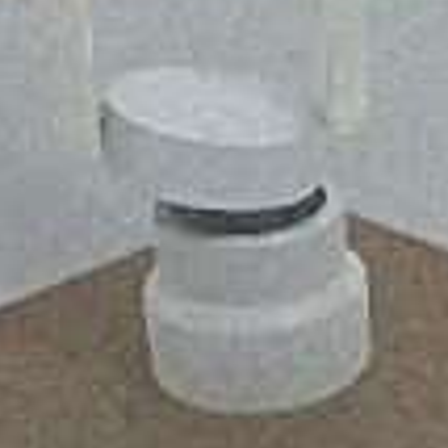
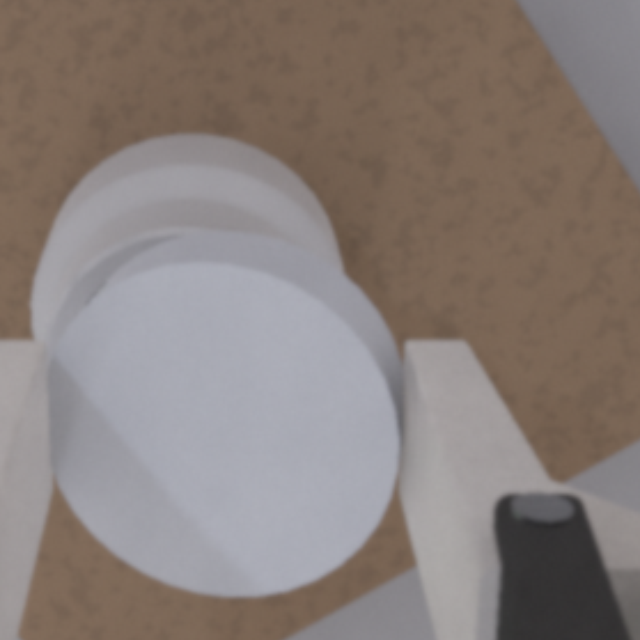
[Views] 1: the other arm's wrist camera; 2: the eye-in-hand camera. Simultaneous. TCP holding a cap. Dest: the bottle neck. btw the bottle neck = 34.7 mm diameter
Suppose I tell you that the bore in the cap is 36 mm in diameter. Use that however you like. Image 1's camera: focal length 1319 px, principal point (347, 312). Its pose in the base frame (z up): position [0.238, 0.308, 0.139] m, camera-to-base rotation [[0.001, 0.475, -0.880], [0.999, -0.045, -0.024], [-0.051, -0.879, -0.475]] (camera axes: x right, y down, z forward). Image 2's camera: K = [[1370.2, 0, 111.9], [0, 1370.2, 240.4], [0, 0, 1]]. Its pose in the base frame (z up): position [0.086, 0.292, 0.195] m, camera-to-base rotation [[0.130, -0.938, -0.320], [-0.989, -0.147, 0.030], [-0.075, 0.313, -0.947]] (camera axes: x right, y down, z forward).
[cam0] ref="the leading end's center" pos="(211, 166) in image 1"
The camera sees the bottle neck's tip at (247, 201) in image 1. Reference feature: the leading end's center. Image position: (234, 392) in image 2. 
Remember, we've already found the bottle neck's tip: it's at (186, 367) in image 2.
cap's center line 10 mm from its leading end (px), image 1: (217, 112)
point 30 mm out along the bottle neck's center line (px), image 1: (232, 38)
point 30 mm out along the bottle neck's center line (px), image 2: (178, 488)
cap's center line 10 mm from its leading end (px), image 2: (216, 429)
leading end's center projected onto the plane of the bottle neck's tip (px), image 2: (233, 366)
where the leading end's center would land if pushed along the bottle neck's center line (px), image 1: (216, 205)
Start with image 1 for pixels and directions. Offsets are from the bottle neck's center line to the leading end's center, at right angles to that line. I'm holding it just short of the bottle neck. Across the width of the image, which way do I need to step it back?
To the right.
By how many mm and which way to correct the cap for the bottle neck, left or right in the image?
5.7 mm right
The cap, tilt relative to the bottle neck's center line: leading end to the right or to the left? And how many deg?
left, 11°
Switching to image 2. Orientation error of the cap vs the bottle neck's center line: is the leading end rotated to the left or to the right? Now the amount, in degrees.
right, 11°
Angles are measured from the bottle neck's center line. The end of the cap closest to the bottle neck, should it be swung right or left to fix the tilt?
It should be swung left.
